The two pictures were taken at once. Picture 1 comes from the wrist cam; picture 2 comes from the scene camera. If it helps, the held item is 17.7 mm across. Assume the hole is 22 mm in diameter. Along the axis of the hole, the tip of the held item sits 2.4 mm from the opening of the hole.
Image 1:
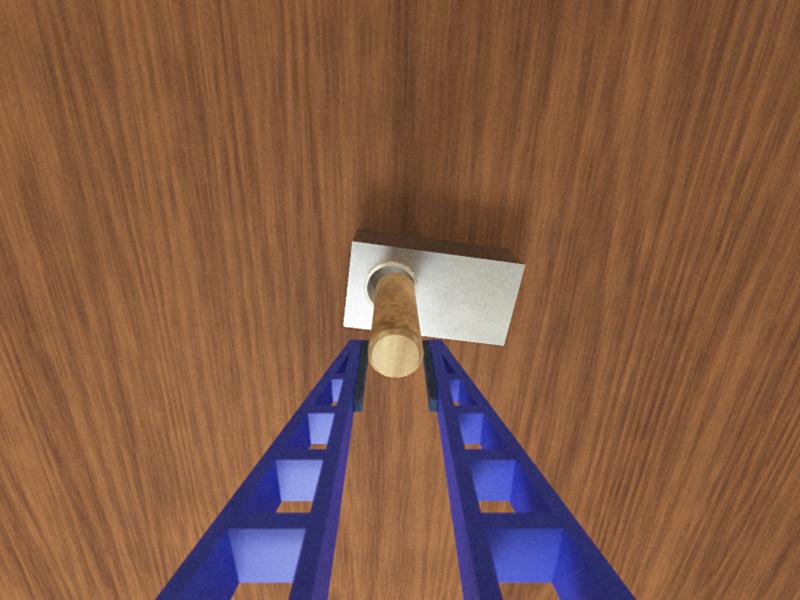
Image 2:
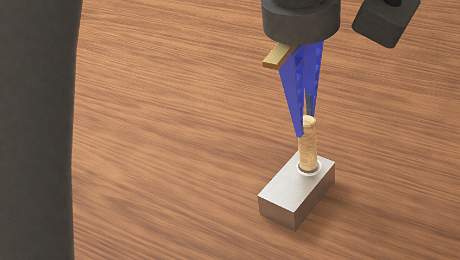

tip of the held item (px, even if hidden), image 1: (395, 290)
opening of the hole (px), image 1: (390, 288)
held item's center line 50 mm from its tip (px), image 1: (395, 342)
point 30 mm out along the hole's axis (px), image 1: (390, 315)
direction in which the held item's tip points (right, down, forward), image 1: [0.00, -0.36, 0.93]
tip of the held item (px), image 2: (308, 165)
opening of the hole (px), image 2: (308, 165)
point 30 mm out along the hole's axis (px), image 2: (308, 143)
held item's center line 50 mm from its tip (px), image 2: (306, 127)
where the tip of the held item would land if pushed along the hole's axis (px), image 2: (308, 167)
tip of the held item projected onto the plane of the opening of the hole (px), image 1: (395, 288)
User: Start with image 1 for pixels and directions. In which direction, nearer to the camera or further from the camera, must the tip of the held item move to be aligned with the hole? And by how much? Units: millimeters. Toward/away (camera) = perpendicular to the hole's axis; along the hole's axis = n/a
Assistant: further, 0.2 mm
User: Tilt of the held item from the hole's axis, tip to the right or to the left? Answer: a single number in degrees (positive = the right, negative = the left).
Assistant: 0
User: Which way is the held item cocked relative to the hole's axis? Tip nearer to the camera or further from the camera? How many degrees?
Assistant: 0 degrees
